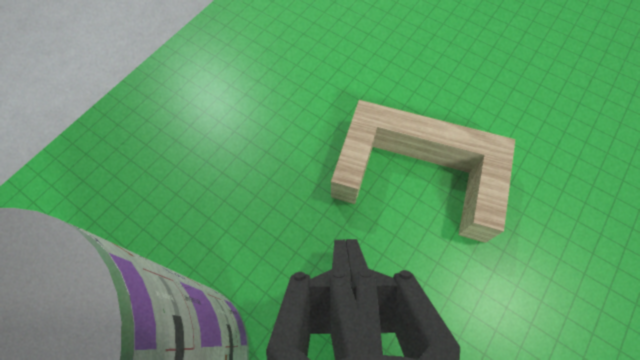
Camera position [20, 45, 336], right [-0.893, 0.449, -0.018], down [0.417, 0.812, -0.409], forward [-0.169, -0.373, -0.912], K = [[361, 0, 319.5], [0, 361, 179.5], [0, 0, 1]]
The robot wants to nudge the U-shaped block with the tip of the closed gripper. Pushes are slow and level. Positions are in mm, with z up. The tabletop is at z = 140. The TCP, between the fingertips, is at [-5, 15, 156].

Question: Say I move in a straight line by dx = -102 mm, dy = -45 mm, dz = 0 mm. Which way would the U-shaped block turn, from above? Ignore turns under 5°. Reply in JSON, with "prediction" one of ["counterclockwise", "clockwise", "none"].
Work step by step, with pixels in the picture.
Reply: The push goes from [345, 258] to [461, 112].
In the picture, it goes mostly up.
The center of mass is at [422, 158]. Projected to the push's height, it's at [424, 154].
The push's line passes through the center of mass.
Pushing up, through the center of mass, slides it with almost no turn.
Answer: {"prediction": "none"}
